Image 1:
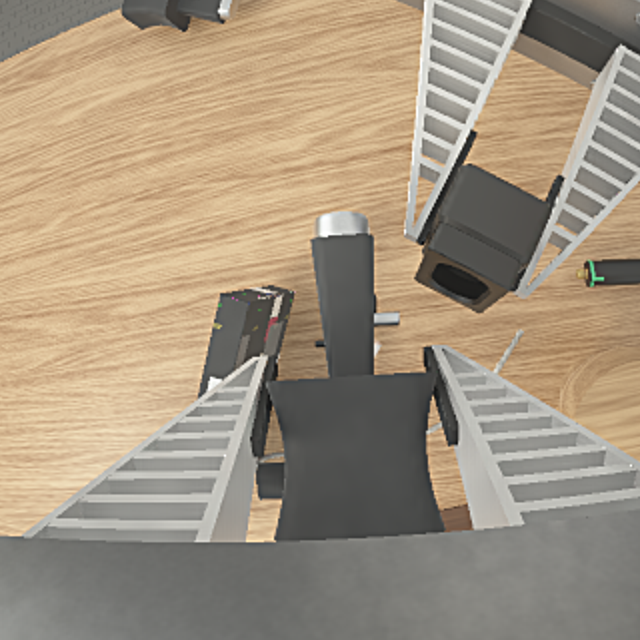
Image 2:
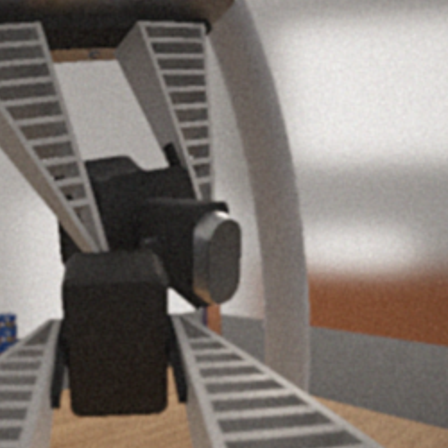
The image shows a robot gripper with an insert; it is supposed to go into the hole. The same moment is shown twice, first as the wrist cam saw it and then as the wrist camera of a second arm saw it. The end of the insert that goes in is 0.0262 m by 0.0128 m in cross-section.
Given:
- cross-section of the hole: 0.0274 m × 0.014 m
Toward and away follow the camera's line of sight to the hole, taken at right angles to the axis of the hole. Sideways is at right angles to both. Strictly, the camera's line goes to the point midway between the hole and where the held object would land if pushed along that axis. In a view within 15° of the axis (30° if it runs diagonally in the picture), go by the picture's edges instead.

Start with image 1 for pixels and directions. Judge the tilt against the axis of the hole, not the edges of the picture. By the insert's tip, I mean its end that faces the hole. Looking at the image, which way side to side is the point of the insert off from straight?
Left
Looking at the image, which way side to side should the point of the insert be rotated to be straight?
Right
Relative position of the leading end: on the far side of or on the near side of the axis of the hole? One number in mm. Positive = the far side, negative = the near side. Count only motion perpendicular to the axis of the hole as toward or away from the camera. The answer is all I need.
-10
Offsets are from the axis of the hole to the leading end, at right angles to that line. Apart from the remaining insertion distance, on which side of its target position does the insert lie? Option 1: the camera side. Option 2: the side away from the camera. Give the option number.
1
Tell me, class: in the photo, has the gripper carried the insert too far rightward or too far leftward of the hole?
It has carried it too far leftward.
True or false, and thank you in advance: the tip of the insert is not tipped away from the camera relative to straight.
False
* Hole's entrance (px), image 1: (456, 285)
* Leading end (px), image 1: (341, 229)
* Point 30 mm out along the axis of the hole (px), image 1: (404, 390)
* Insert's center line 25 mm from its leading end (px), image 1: (348, 332)
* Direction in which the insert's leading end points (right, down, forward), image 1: [-0.05, -0.99, 0.10]
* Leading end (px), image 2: (225, 262)
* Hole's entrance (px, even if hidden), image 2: (115, 310)
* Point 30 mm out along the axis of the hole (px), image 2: (113, 272)
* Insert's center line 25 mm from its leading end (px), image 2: (170, 240)
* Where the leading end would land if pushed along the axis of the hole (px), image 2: (228, 266)
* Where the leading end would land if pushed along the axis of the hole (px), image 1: (347, 217)
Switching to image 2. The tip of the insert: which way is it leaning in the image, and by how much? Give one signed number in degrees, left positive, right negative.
-30°
